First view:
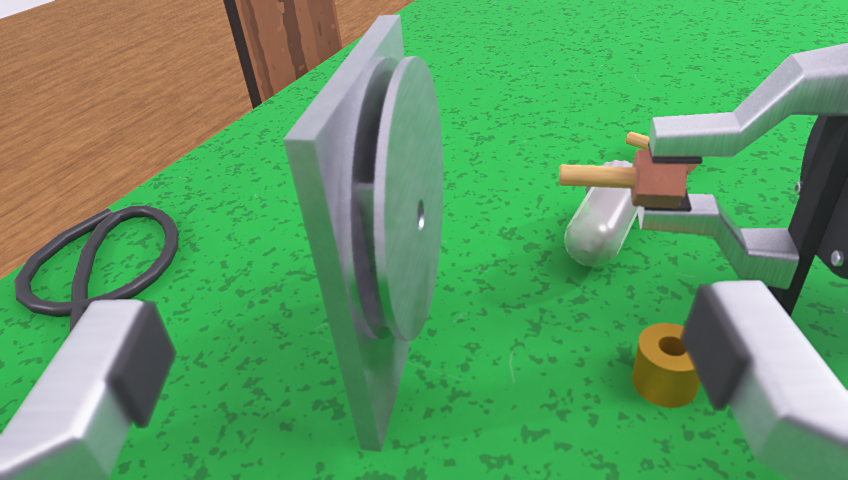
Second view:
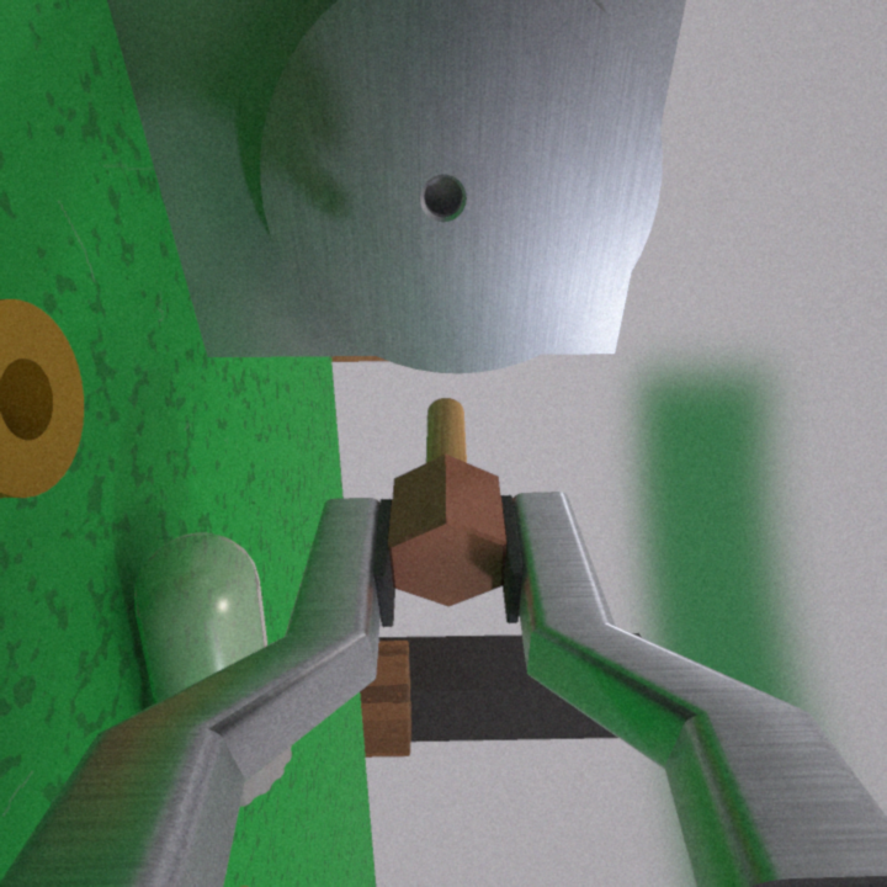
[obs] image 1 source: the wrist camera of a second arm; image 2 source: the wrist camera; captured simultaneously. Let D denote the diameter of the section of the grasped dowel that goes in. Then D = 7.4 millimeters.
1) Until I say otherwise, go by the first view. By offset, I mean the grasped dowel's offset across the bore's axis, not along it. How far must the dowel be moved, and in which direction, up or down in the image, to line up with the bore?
14.5 mm down

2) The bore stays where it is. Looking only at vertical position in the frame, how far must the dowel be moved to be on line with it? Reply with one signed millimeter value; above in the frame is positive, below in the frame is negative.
-14.5 mm

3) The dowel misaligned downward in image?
No

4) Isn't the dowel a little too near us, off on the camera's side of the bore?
No

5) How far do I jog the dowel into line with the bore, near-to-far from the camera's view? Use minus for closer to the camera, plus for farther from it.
-23.4 mm
